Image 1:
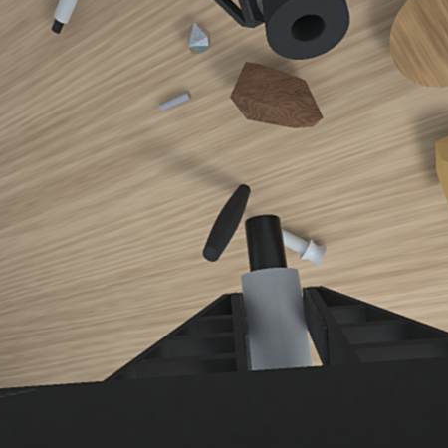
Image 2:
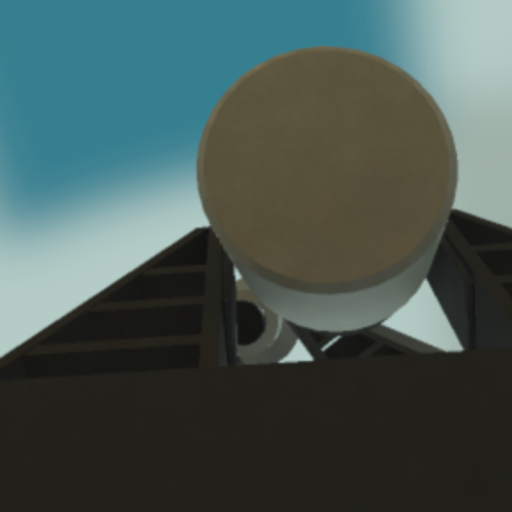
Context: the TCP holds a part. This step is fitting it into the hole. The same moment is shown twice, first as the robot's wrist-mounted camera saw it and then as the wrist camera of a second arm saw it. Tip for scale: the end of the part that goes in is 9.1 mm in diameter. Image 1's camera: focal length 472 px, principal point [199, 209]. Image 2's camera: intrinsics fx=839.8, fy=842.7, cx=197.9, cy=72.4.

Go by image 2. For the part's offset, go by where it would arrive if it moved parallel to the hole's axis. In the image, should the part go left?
No

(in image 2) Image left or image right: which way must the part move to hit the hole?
Image right

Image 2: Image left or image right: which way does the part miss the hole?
Image left

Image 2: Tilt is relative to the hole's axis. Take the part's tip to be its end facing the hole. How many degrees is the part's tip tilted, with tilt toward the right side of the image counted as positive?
3°

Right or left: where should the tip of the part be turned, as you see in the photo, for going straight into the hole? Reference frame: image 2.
left

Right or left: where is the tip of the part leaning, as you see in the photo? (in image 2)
right

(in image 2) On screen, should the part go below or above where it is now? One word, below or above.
above

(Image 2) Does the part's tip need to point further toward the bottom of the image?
No
